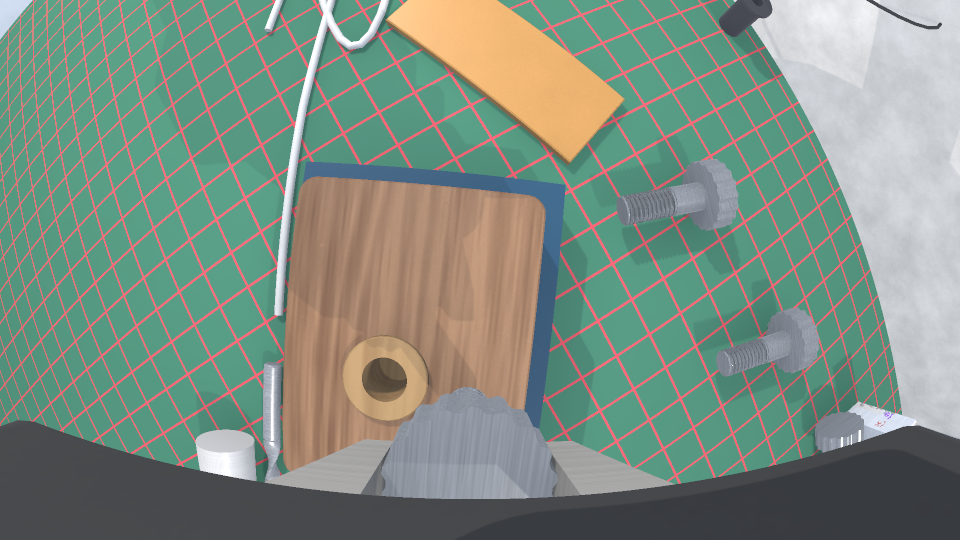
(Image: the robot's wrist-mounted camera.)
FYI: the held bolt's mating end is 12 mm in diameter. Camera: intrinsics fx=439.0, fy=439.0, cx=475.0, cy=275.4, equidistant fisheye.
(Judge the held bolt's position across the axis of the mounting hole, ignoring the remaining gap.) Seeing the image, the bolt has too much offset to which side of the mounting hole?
The right
